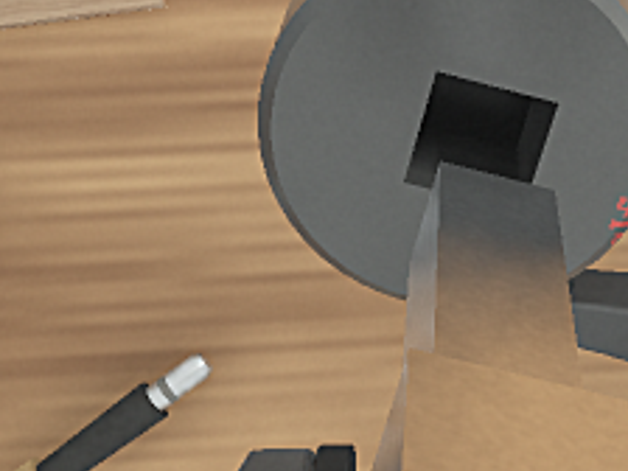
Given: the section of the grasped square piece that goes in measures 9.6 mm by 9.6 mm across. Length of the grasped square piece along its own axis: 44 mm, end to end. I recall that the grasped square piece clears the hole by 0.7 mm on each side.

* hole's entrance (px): (480, 143)
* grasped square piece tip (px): (481, 226)
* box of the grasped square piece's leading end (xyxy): [409, 161, 554, 289]
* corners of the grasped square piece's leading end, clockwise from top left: (440, 161), (554, 190), (520, 289), (409, 262)
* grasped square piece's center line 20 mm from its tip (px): (485, 362)
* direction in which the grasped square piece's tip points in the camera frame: [0.02, -0.42, 0.91]
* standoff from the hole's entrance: 9.3 mm
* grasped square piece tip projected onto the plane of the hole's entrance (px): (479, 177)
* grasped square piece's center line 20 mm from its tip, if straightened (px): (485, 363)

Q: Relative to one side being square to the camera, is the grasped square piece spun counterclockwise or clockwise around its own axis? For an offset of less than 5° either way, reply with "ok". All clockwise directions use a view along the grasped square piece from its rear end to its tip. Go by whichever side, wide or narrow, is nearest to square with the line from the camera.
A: clockwise

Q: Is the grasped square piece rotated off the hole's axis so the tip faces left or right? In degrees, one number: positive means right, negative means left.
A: 0

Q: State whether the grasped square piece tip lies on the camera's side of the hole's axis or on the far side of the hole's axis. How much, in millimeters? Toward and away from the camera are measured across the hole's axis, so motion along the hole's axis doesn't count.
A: 3.3 mm to the far side

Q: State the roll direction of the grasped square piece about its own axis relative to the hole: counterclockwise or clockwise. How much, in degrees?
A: 0°

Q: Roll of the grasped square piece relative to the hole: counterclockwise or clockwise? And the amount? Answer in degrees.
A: 0°
